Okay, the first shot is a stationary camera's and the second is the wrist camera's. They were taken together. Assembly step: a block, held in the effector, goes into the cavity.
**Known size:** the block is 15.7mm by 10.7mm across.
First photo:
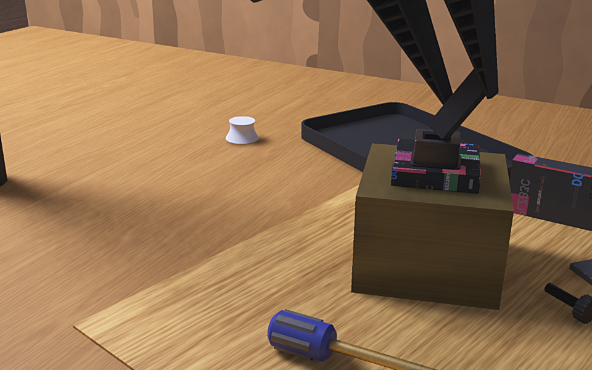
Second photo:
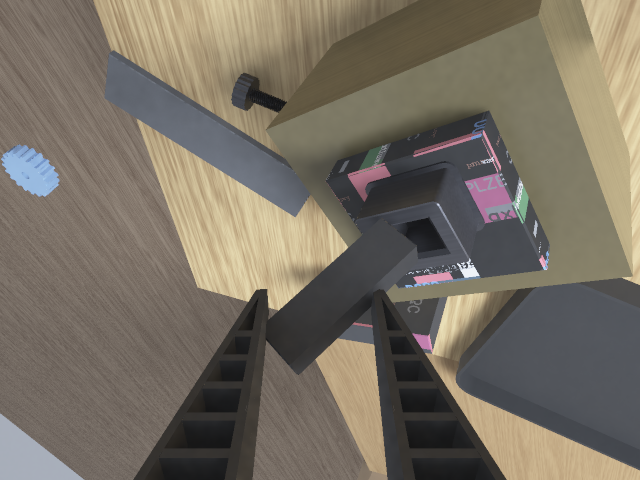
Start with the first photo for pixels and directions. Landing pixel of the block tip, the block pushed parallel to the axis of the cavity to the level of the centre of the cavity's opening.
[437, 138]

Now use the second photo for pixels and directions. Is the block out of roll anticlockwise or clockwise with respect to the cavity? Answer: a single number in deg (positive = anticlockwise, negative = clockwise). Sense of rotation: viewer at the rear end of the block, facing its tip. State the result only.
-32

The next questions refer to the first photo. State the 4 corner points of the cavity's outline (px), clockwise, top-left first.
[425, 131], [451, 133], [451, 140], [424, 138]

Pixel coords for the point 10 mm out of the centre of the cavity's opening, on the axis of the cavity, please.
[439, 122]

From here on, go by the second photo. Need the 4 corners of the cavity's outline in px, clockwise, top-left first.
[377, 231], [426, 220], [444, 251], [396, 259]

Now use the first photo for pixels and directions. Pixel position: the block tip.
[437, 132]

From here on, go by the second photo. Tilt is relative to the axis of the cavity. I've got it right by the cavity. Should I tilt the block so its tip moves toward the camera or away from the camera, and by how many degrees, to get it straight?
Tip away from the camera, 23°

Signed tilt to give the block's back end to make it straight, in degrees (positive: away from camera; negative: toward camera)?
-23°

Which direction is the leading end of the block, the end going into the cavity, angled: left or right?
right

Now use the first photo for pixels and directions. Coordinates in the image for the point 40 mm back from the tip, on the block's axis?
[474, 89]

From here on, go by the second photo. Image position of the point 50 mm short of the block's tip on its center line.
[286, 344]

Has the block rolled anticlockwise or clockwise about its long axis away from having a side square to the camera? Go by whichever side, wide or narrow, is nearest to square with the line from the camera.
anticlockwise

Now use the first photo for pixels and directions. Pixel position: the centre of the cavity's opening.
[437, 136]

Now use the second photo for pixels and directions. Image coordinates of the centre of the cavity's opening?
[410, 241]

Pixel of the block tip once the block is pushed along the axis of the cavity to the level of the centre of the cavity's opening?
[404, 229]

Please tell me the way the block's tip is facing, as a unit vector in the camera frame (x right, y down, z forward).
[0.73, -0.65, 0.20]

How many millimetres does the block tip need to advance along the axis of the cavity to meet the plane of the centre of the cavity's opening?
5.0 mm

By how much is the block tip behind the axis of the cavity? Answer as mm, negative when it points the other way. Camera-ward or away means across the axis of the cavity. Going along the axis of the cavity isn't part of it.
-4.4

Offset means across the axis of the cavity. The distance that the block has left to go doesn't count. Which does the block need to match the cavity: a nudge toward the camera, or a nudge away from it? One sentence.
It needs a nudge away from the camera.

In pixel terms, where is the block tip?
[400, 239]

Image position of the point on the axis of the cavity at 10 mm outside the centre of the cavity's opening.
[403, 262]

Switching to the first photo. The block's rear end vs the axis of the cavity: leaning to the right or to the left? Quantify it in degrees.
right, 33°

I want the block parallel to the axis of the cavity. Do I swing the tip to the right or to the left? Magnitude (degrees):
right, 33°
